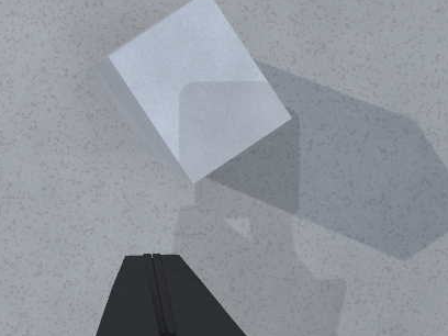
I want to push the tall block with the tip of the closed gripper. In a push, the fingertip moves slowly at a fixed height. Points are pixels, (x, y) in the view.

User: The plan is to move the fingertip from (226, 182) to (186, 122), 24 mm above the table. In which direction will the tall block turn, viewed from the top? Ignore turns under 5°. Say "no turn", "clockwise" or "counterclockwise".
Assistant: no turn
